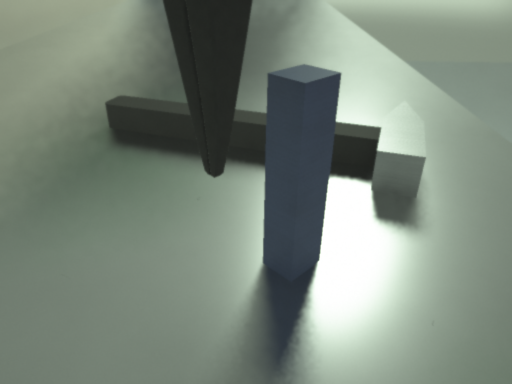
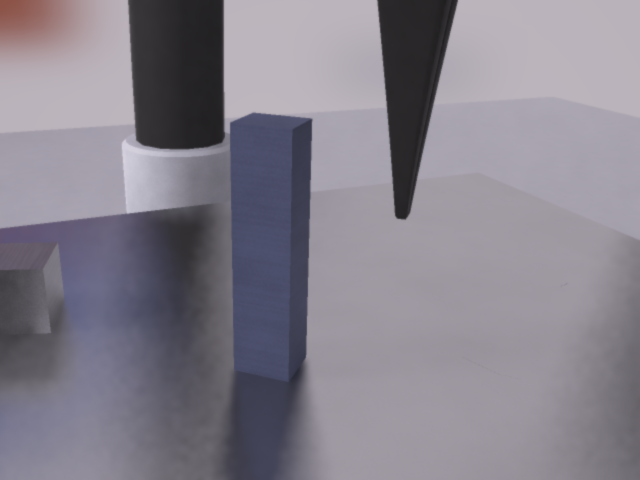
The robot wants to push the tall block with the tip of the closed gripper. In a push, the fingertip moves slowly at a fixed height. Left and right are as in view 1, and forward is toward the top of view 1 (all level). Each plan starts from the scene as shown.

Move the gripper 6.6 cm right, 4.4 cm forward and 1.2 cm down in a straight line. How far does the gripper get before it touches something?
About 3.4 cm

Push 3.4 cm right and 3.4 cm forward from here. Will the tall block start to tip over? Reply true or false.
true

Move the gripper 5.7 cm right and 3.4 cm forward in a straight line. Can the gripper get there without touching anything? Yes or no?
No
